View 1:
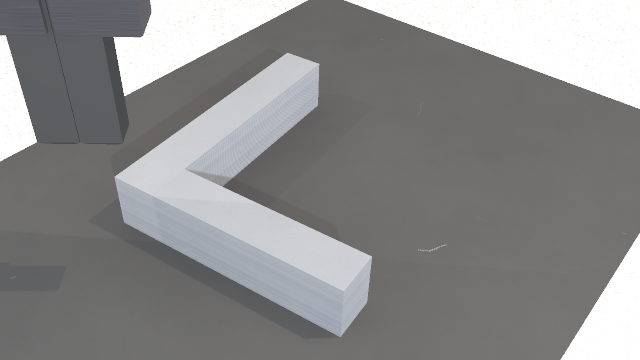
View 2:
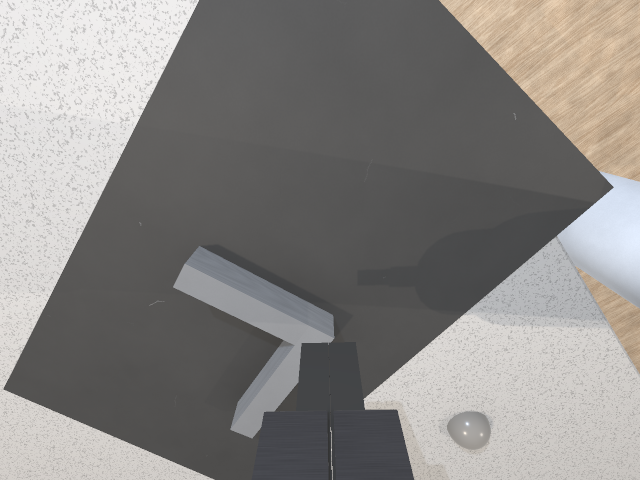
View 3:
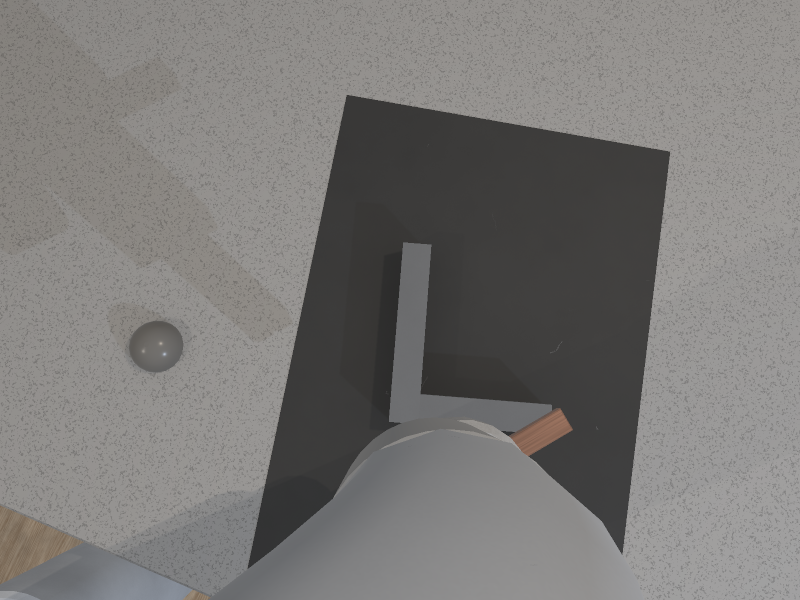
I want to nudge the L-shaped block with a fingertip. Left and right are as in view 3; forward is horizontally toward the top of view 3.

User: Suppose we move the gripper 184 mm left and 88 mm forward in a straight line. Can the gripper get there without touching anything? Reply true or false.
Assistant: true
